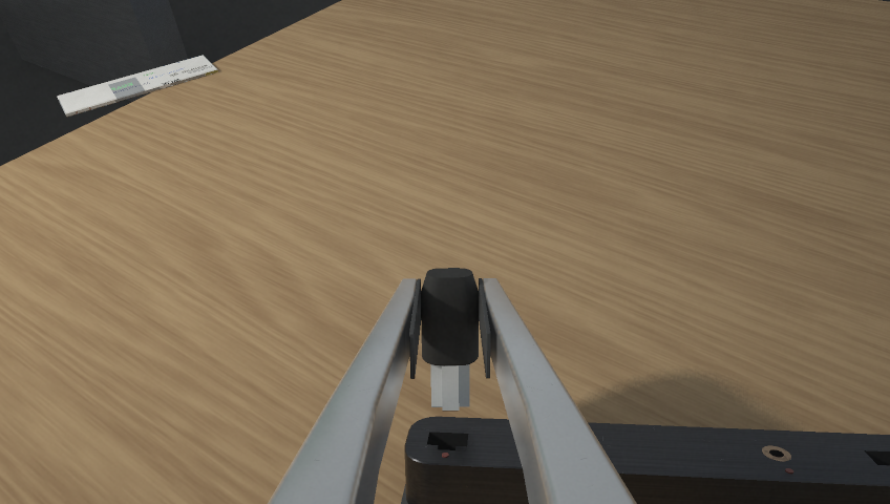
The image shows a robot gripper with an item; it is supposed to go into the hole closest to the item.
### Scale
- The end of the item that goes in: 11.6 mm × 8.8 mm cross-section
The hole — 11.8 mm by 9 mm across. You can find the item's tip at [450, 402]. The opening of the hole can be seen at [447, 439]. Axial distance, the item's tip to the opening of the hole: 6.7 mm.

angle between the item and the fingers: 90°
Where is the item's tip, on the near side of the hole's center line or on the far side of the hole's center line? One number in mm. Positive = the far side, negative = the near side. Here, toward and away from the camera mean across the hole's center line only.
+10
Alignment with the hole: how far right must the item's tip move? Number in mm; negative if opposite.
-1
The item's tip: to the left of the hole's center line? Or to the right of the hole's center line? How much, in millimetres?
1 mm right
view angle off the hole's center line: 57°
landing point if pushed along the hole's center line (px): [450, 421]
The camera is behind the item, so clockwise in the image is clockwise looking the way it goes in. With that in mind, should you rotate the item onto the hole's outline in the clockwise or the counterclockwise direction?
Rotate it in the clockwise direction.
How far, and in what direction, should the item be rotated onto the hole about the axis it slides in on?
5 degrees clockwise
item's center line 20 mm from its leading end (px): [450, 342]
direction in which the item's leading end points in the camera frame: [0.01, 0.96, 0.28]
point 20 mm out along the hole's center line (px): [447, 377]
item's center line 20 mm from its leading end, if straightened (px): [450, 342]
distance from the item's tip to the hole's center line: 10 mm
